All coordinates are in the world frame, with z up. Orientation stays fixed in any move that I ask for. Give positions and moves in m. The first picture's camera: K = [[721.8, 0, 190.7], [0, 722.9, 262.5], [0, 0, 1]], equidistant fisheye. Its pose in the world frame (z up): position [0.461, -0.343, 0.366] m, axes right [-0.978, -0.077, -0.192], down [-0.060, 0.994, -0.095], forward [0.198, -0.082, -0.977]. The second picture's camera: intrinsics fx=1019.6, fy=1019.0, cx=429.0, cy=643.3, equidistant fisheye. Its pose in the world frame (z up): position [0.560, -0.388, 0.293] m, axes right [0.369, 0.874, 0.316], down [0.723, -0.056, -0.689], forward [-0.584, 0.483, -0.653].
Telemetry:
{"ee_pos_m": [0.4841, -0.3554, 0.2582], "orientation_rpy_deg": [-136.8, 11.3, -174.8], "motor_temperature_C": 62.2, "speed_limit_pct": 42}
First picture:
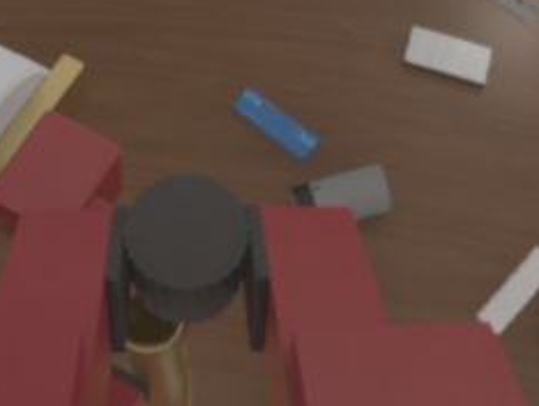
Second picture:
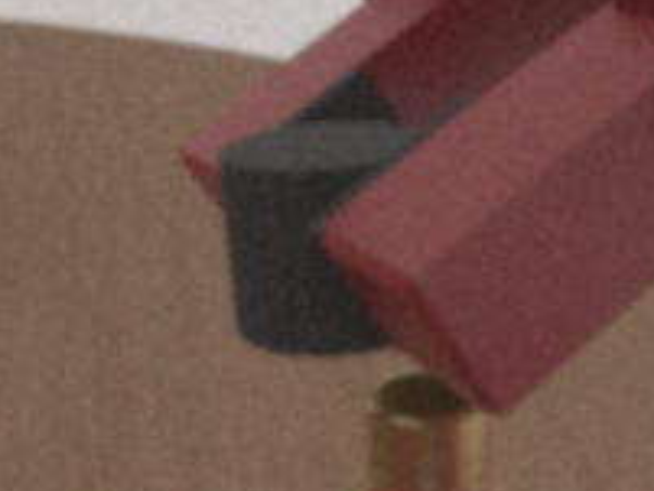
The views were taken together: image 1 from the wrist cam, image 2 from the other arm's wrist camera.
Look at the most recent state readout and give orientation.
[-136.8, 11.3, -174.8]
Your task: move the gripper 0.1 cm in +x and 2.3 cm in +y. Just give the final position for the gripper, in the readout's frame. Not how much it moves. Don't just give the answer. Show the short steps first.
Now at [0.4841, -0.3554, 0.2582]
Move by [0.0010, 0.0230, 0.0000]
x: 0.4841 + 0.0010 = 0.4851
y: -0.3554 + 0.0230 = -0.3324
z: 0.2582 + 0.0000 = 0.2582
Answer: [0.4851, -0.3324, 0.2582]
